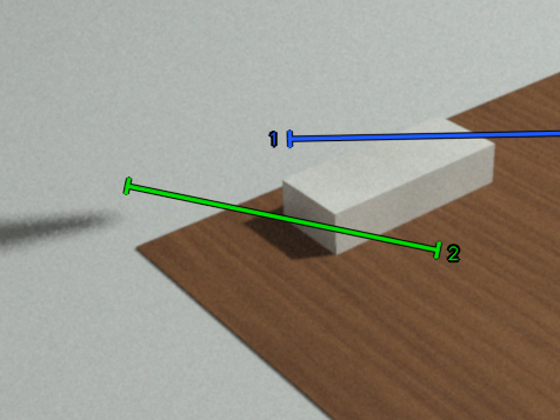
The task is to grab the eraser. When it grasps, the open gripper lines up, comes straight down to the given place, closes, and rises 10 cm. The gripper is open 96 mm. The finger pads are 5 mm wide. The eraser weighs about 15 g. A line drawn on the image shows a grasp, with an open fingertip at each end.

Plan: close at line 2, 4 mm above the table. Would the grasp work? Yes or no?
No
